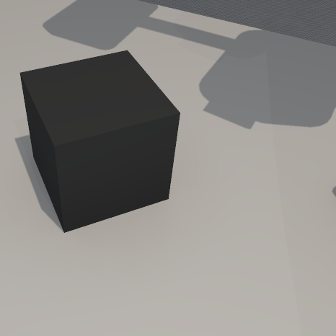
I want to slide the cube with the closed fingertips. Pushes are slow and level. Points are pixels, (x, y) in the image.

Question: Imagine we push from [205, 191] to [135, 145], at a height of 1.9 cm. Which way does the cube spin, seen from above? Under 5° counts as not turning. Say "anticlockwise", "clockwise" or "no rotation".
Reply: anticlockwise
